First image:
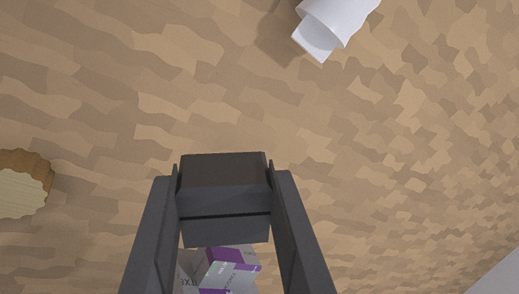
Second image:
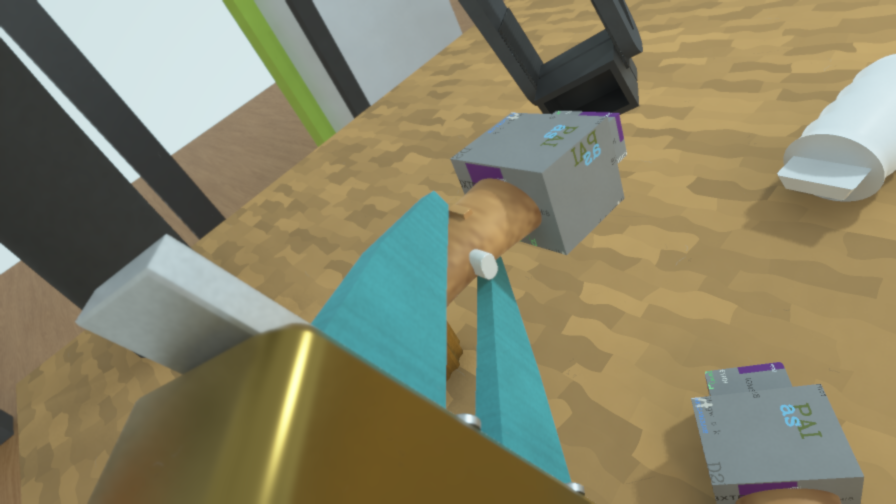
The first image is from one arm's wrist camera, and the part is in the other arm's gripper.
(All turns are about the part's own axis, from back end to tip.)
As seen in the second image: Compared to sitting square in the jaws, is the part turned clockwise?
yes
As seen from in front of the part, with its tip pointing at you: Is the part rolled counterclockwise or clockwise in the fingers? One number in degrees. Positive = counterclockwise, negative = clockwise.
5.8
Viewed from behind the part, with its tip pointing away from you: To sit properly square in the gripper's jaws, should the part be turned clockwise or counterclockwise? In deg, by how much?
5.8° counterclockwise
